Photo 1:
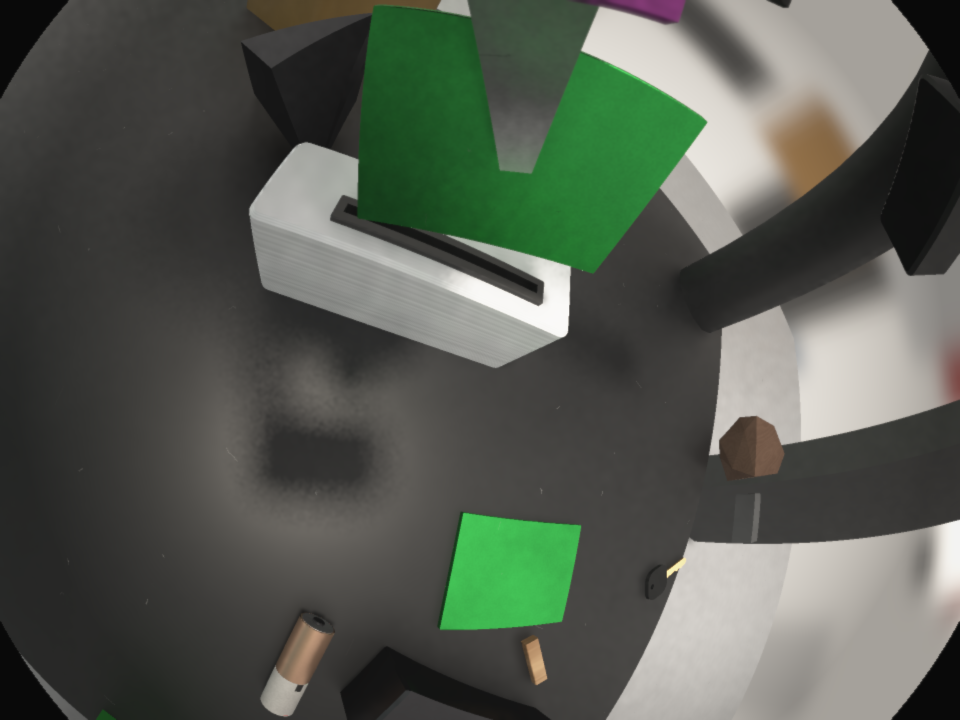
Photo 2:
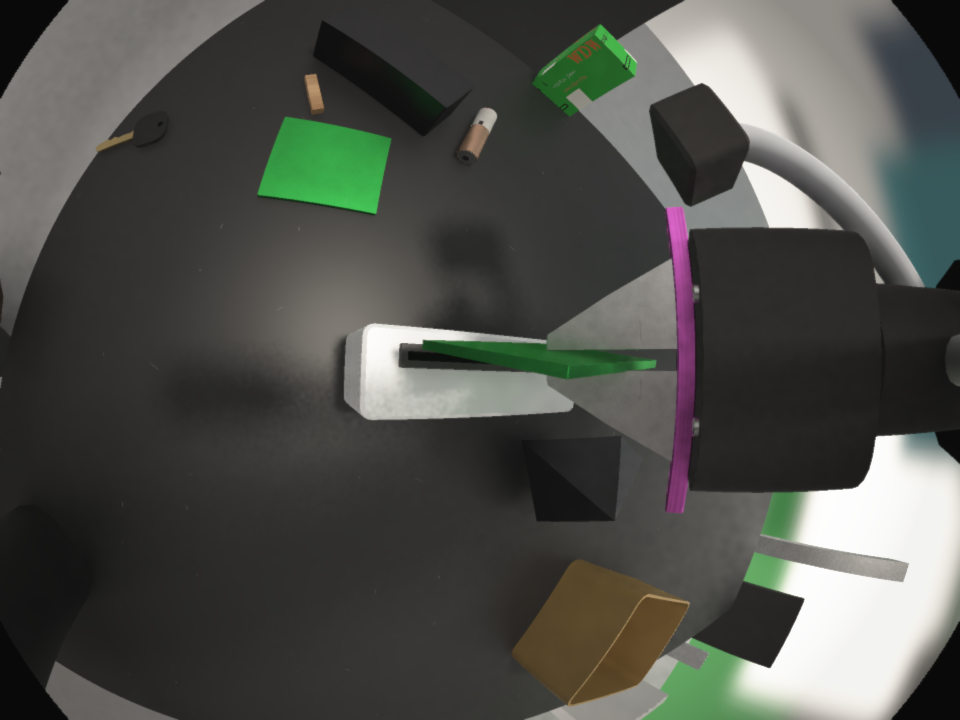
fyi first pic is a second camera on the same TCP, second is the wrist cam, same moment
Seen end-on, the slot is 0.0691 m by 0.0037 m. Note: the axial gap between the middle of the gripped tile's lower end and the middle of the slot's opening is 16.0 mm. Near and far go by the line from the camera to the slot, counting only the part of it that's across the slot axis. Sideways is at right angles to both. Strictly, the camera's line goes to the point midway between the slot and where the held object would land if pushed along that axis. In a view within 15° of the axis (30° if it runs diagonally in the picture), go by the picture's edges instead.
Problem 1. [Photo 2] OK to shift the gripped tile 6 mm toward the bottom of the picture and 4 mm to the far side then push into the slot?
Not yet. Swing the gripped tile's back end 9° toward the top of the picture and 13° to the near side, pivoting on its leading end. Twist it 3° clockwise, as seen from its back end. Then make that move, and guide it straight in.
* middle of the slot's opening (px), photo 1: (447, 248)
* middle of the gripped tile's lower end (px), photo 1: (481, 239)
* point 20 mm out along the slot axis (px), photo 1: (476, 210)
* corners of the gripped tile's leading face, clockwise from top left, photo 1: (360, 211), (591, 266), (592, 274), (357, 219)
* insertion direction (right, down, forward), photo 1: [-0.46, 0.25, 0.85]
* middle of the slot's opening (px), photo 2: (482, 359)
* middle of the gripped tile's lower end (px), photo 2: (493, 345)
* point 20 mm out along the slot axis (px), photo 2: (508, 359)
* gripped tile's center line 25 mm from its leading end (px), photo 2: (545, 353)
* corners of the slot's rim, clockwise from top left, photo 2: (408, 350), (541, 359), (541, 366), (407, 360)
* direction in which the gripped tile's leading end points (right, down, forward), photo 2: [-0.69, -0.14, 0.71]
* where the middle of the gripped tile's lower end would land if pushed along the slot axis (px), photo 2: (473, 346)
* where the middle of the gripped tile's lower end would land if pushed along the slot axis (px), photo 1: (457, 266)
